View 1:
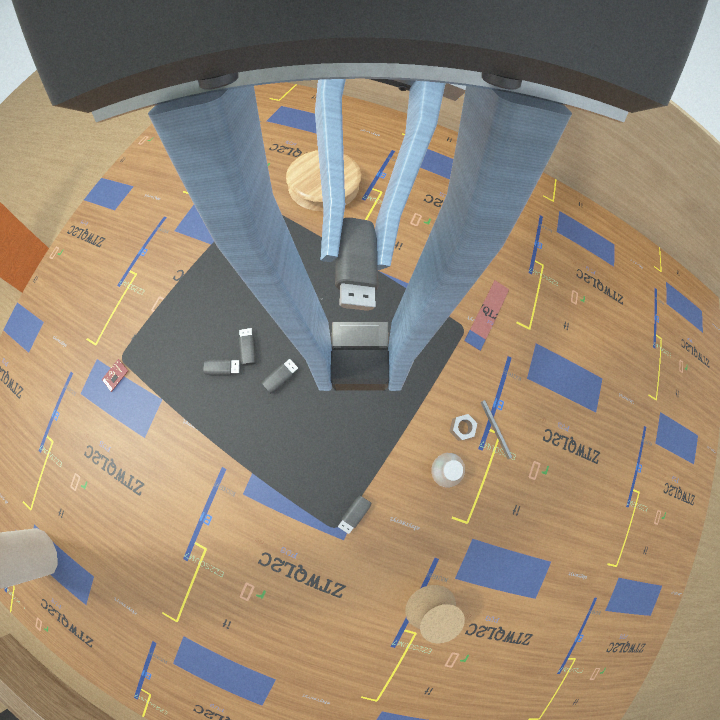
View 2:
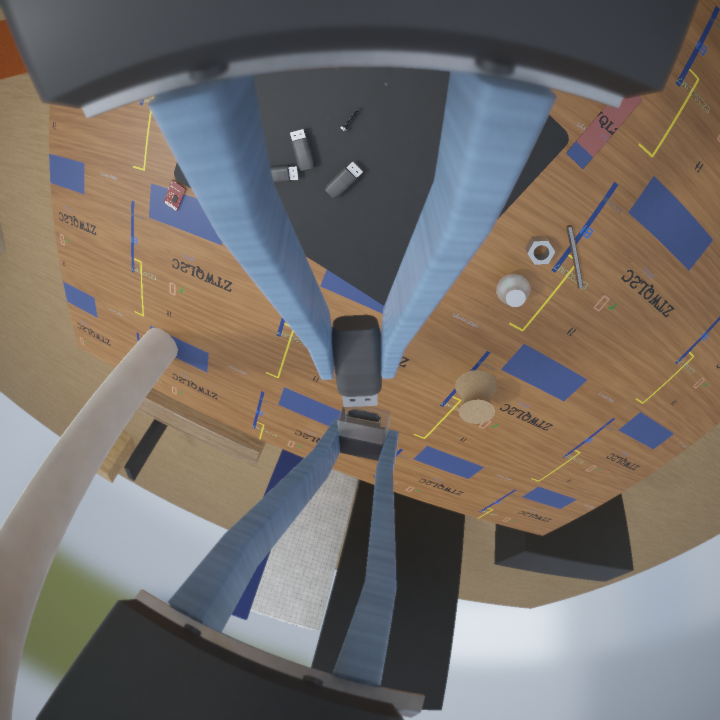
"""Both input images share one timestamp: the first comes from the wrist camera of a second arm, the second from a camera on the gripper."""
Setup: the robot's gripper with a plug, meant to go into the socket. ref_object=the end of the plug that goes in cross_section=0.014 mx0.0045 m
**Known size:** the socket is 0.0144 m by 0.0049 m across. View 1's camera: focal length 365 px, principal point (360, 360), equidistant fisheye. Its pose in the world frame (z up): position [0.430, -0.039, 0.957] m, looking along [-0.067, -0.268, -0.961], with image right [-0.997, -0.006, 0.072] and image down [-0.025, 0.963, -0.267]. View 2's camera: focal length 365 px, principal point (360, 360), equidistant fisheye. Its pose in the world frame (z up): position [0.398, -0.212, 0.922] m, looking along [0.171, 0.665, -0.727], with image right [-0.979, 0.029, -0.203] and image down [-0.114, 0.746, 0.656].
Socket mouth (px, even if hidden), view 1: (360, 328)
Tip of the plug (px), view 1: (356, 307)
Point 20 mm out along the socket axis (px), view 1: (360, 285)
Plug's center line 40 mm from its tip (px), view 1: (356, 226)
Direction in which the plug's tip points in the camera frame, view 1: [0.01, 0.96, -0.26]
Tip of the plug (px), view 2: (360, 402)
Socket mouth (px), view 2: (364, 415)
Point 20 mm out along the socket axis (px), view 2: (364, 380)
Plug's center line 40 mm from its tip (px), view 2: (355, 324)
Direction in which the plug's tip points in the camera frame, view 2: [0.04, 0.75, 0.66]
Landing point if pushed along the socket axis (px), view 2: (360, 417)
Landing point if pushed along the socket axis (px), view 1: (356, 326)
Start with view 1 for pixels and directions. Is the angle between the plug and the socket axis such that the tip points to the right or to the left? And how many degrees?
Right, 1 degree
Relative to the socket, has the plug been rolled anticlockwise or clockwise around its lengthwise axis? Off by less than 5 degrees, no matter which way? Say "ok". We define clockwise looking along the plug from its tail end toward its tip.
Anticlockwise
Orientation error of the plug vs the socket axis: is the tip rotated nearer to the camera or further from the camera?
Further
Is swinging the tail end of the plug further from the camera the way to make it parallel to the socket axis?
Yes
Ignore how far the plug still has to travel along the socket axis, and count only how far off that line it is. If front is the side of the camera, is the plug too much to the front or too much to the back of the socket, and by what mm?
Too much to the front, 1.4 mm.
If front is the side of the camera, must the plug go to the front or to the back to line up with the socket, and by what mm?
To the back, 1.4 mm.
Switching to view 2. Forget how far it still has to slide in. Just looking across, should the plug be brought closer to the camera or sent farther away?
farther away
